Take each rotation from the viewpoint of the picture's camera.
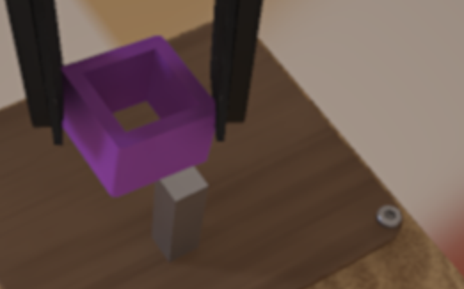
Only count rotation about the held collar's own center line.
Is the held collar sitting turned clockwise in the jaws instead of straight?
no
